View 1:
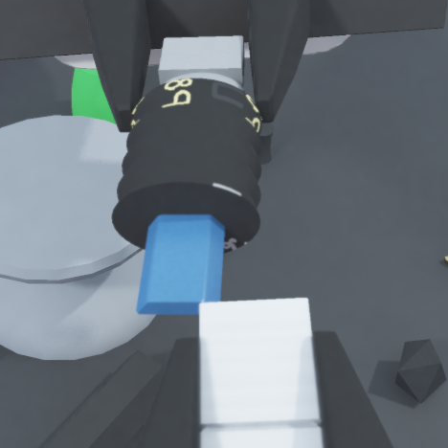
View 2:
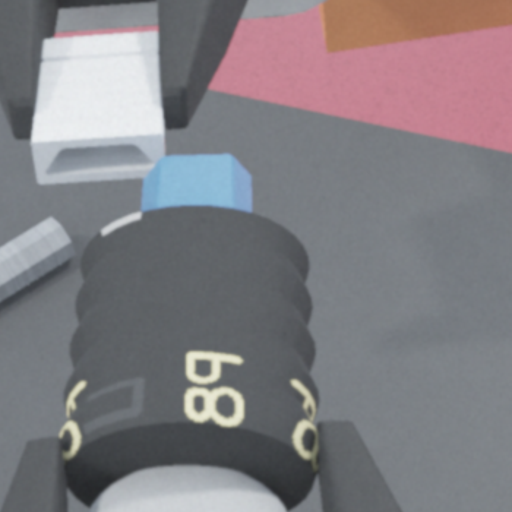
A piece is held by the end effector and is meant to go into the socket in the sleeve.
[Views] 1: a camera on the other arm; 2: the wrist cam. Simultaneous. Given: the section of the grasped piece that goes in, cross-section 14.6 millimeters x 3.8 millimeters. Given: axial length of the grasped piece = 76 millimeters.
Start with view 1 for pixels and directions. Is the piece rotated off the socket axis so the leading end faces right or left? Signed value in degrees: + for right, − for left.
-4
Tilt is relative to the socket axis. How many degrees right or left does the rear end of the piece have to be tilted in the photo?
4° left.
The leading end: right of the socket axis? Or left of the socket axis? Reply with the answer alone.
left
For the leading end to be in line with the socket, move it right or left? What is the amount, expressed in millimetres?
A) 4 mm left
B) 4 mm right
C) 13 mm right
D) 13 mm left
C
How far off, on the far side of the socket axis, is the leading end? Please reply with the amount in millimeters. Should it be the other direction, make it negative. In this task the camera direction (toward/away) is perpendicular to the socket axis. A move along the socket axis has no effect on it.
+2
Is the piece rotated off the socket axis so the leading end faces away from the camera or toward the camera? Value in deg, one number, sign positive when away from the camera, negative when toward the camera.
-3
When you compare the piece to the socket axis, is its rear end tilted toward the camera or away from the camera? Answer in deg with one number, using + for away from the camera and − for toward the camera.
+3
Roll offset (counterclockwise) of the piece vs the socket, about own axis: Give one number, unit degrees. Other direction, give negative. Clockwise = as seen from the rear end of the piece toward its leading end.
0
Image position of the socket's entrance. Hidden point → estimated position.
(254, 312)
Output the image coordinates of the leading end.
(176, 308)
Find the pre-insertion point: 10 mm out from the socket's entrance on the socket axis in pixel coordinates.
(251, 263)
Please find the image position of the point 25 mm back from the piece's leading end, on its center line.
(187, 203)
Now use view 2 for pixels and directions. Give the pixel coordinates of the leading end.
(196, 166)
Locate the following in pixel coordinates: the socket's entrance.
(99, 159)
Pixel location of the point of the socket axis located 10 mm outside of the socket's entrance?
(97, 203)
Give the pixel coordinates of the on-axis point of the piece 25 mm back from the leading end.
(193, 297)
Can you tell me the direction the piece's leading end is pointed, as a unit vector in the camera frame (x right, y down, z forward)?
[0.06, -0.71, 0.70]
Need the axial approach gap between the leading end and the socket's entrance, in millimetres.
2
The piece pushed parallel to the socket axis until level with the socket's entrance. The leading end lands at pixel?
(196, 157)
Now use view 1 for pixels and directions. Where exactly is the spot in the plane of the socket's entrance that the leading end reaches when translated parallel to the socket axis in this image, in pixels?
(176, 318)
